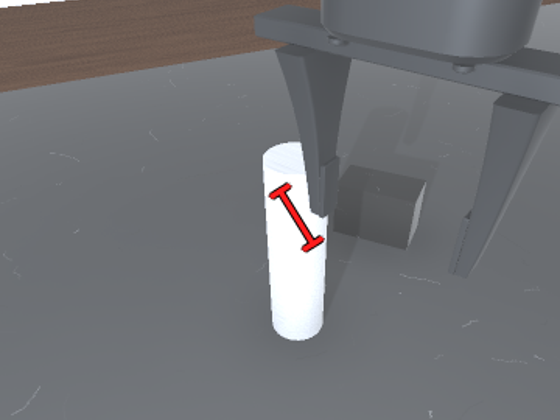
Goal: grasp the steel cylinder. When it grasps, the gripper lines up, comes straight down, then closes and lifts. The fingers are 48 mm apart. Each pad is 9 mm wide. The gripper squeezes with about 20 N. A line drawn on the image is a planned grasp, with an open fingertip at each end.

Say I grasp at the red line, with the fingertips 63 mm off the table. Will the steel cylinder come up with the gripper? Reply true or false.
false
